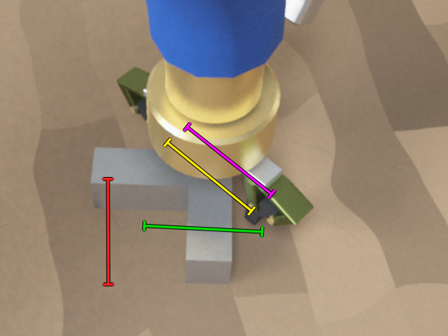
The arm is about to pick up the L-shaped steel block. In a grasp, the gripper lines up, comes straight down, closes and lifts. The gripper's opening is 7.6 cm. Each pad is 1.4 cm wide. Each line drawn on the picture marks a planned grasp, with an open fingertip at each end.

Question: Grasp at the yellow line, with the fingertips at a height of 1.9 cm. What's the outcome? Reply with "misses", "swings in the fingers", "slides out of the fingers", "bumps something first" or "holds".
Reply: slides out of the fingers
